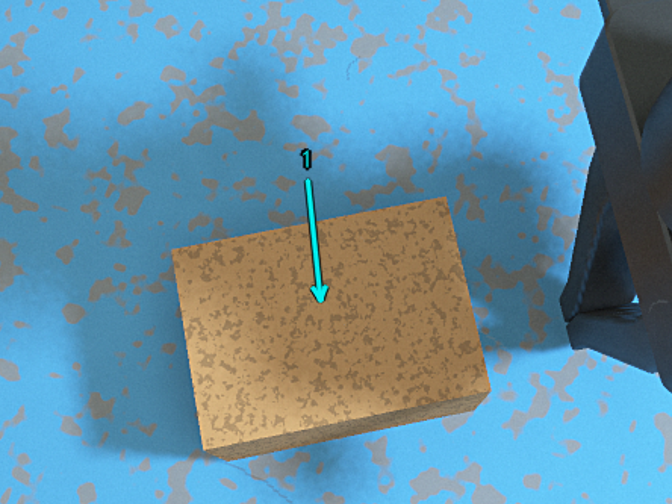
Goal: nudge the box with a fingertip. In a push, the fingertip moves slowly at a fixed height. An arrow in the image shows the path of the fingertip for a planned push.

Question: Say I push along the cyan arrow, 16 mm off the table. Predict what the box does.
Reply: It slides along with almost no turn.
